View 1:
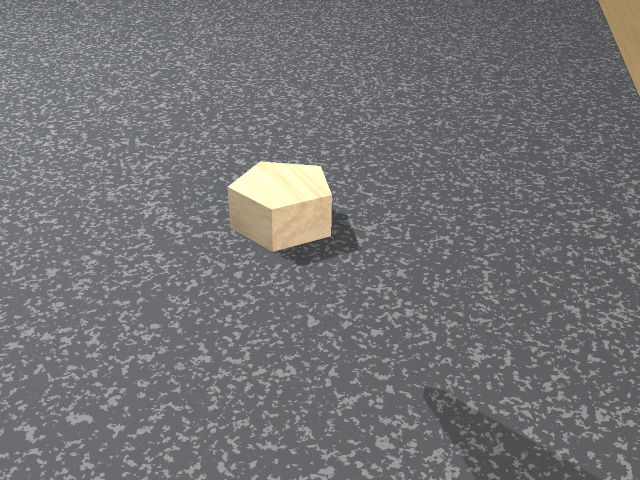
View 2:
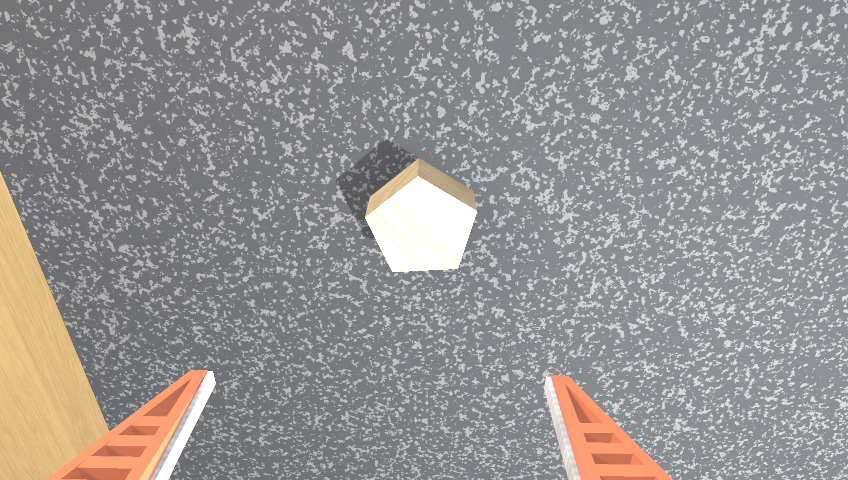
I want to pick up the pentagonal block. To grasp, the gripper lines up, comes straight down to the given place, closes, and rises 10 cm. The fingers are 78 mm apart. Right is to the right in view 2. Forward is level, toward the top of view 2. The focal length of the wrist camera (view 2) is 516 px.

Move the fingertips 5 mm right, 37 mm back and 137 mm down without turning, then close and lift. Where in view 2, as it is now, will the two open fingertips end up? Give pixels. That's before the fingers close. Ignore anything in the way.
(338, 237) and (493, 239)

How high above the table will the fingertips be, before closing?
13 mm

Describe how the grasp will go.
It's held firmly, and lifts cleanly.

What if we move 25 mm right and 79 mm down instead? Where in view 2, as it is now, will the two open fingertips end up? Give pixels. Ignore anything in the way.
(358, 224) and (569, 228)

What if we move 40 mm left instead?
(46, 375) and (375, 380)

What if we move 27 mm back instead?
(235, 455) and (533, 459)

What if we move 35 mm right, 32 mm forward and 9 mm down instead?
(356, 241) and (709, 246)
